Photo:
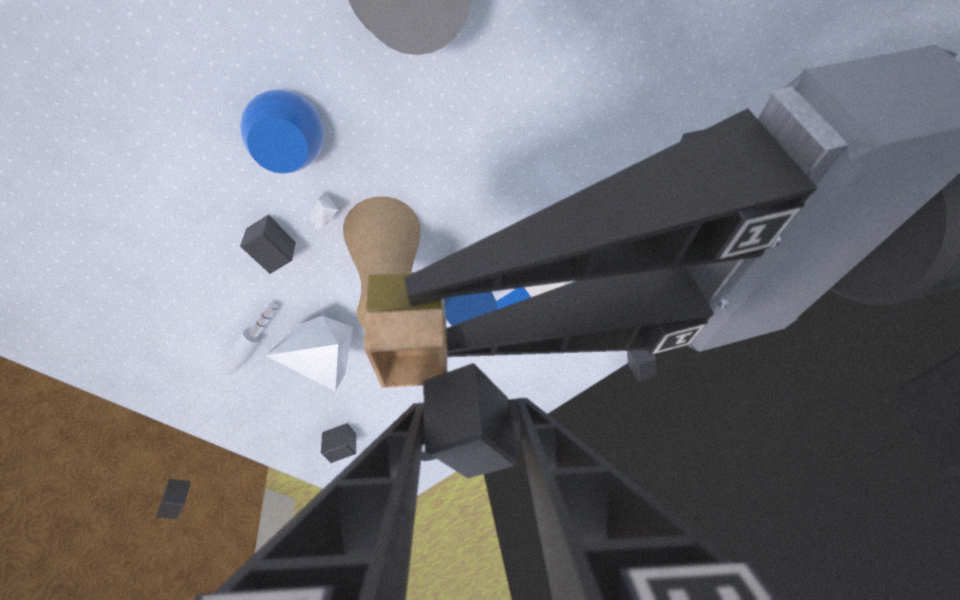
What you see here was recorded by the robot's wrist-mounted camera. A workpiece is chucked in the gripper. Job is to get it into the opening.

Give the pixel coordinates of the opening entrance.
(409, 368)

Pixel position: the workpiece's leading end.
(466, 386)

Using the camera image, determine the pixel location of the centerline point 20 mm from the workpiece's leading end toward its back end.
(472, 452)

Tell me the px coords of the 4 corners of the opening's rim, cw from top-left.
(370, 352), (437, 348), (443, 383), (385, 386)

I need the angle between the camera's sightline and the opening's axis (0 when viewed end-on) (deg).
66°

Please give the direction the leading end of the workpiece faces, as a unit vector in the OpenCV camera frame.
[-0.10, -0.76, 0.64]

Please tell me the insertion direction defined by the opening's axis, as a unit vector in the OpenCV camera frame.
[-0.06, -0.85, 0.52]

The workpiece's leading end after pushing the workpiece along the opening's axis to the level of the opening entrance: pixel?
(466, 379)

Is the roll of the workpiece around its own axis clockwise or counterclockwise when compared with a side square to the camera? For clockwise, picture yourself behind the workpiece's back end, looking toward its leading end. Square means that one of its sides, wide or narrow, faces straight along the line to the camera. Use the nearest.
Counterclockwise

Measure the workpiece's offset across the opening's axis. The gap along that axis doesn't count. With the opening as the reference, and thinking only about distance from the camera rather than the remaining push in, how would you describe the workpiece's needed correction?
Closer to the camera

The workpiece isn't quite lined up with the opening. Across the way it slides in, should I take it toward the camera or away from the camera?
toward

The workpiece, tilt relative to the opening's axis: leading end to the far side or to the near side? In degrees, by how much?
Far side, 9°

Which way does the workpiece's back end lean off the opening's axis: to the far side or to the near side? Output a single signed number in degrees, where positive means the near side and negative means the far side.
9

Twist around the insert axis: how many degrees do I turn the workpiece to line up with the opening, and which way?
25°, clockwise

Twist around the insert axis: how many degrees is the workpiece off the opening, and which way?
25°, counterclockwise

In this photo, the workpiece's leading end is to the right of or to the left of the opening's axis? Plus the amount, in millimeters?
Right, 16 mm

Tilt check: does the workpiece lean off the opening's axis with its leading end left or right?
Left

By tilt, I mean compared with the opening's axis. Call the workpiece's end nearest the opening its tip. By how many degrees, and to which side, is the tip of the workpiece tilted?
2° to the left

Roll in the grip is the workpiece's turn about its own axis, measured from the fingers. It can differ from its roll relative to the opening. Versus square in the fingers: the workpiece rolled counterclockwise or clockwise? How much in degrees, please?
Counterclockwise, 26°
